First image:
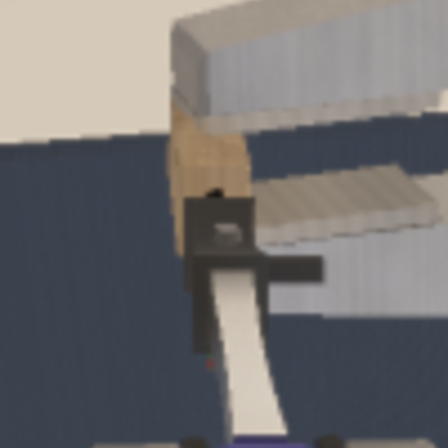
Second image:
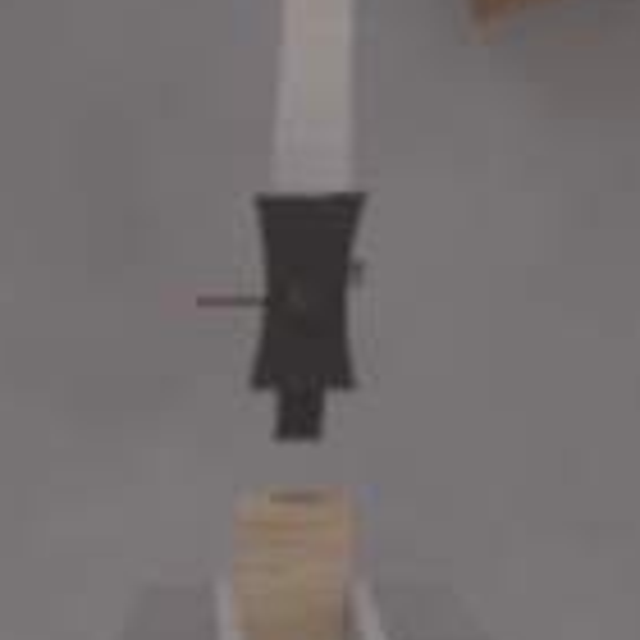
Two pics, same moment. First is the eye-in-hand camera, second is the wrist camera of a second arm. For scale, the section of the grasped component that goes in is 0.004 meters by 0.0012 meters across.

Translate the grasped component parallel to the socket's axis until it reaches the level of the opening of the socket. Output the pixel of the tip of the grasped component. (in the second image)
[295, 497]
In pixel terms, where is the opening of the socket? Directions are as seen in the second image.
[295, 497]
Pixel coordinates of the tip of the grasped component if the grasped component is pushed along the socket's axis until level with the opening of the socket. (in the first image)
[213, 210]
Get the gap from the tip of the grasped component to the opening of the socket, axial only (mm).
5 mm
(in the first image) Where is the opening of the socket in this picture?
[213, 210]
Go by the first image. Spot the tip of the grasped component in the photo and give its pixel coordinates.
[216, 227]
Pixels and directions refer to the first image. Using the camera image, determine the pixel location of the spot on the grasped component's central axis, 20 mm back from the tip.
[230, 308]
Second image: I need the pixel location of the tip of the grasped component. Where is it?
[298, 441]
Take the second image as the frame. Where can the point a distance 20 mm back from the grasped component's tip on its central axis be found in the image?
[309, 185]
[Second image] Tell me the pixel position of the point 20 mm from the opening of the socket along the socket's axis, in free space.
[306, 250]
